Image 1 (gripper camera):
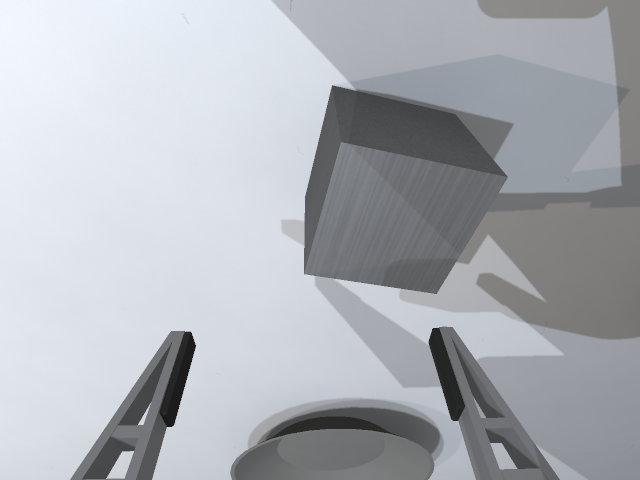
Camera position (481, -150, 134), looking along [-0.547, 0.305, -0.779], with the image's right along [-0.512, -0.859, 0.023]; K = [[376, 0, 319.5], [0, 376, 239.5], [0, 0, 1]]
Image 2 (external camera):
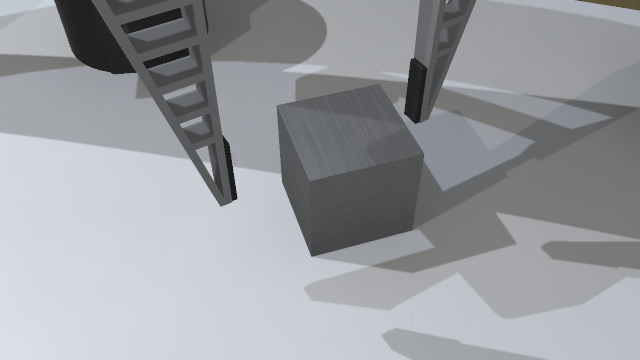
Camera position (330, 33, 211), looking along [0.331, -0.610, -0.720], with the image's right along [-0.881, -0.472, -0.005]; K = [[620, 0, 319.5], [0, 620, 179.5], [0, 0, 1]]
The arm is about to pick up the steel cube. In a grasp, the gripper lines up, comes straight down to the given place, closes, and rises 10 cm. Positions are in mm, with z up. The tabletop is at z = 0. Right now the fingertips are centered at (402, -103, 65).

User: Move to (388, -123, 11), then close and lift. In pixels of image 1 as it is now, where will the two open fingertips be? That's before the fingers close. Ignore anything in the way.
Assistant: (286, 230) and (456, 228)

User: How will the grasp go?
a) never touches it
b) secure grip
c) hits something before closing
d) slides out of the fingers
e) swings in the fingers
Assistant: d

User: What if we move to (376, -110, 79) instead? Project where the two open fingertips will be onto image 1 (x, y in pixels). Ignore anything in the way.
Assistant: (259, 413) and (492, 408)

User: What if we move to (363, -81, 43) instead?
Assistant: (231, 359) and (399, 356)

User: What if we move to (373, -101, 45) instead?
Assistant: (256, 334) and (438, 331)

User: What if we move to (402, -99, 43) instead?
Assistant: (201, 289) and (404, 286)

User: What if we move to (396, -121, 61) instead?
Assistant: (257, 317) and (491, 313)

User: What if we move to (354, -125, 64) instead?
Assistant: (340, 386) and (538, 383)

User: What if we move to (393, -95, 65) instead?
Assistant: (194, 359) and (416, 355)
